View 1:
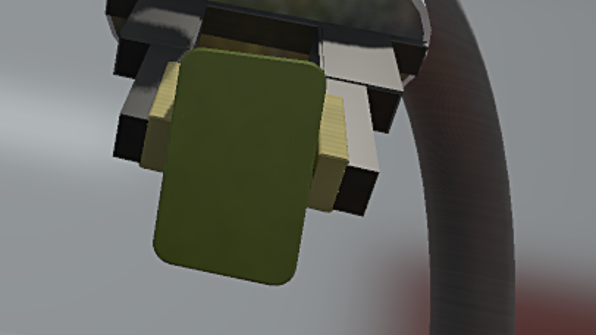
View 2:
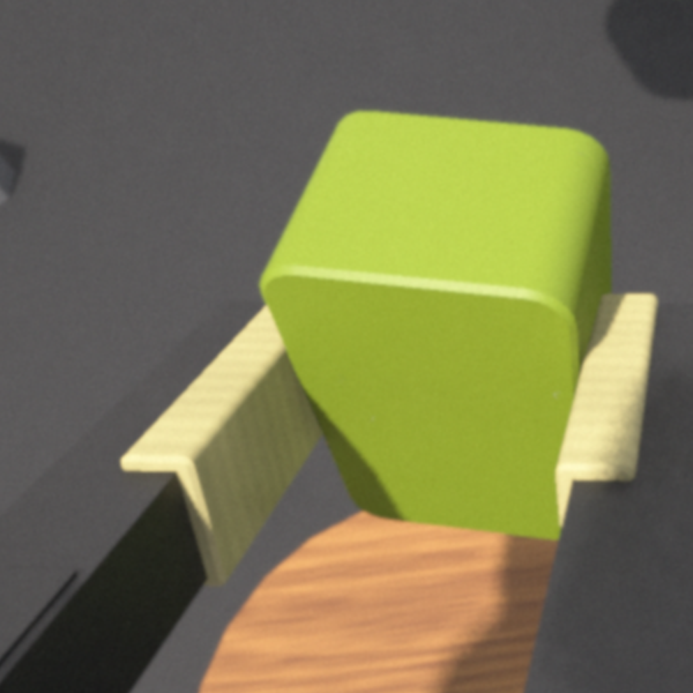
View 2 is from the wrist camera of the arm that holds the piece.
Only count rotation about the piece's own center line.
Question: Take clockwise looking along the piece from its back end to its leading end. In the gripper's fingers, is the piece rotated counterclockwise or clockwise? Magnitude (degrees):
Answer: clockwise, 4 degrees
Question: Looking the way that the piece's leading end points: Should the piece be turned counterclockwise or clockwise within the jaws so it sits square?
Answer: counterclockwise
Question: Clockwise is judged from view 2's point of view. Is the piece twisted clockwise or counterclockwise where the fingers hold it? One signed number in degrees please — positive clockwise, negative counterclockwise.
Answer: 4
